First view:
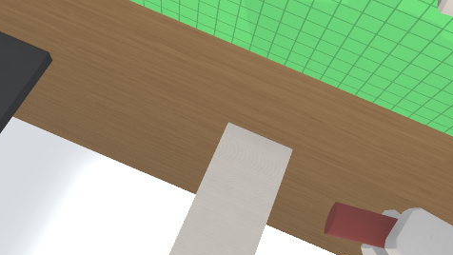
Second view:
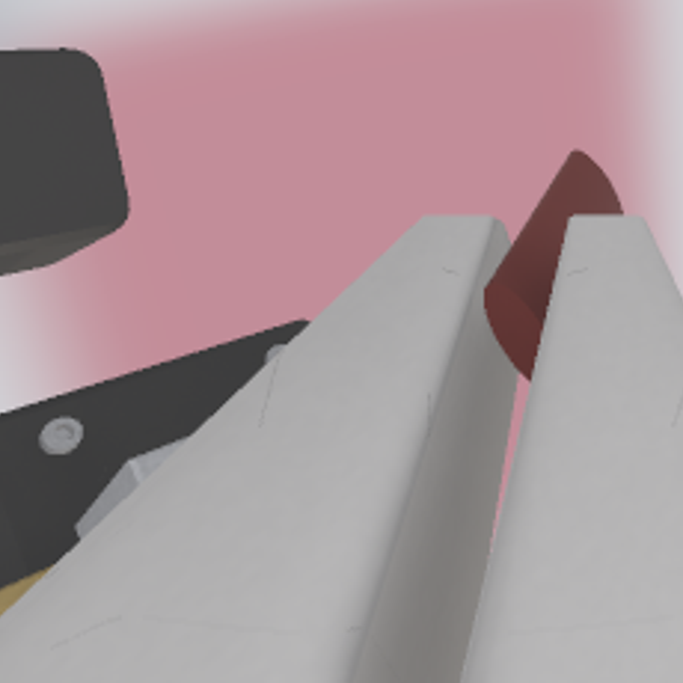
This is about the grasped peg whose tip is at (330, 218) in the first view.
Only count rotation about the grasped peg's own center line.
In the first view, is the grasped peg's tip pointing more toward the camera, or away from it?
Toward
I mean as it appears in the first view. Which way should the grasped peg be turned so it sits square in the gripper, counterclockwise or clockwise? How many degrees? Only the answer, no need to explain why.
28 degrees counterclockwise
